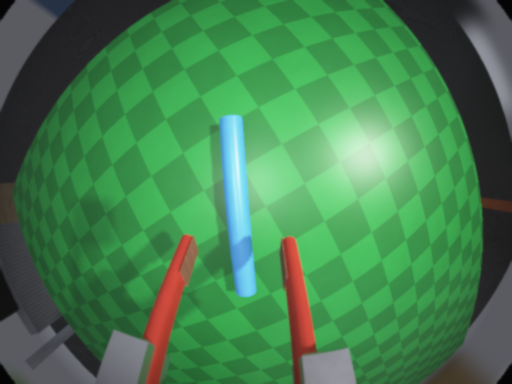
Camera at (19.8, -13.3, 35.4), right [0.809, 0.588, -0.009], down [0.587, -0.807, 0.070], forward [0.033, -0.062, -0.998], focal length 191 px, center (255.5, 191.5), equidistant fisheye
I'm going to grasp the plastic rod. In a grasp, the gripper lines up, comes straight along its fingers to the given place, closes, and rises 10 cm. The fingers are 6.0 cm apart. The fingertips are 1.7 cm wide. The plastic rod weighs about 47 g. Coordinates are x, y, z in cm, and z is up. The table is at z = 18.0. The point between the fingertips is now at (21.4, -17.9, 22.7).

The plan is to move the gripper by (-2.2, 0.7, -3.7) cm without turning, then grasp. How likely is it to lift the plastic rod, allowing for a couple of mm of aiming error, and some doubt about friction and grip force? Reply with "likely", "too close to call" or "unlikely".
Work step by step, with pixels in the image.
Open fingertips: (193, 209) and (260, 210)
Their height above the table: 1.1 cm
Way in: clear.
The fingers overlap it by 1.4 cm from their tips.
Width at the pads: 1.9 cm
Once gripped, the pads press on it head-on.
Weight: about 47 g
Center of mass: (237, 210)
The pads can hold that.
Answer: likely

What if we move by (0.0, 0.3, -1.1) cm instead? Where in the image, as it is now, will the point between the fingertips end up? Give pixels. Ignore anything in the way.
(240, 237)

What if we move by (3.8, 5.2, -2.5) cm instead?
(314, 211)

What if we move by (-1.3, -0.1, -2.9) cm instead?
(227, 225)
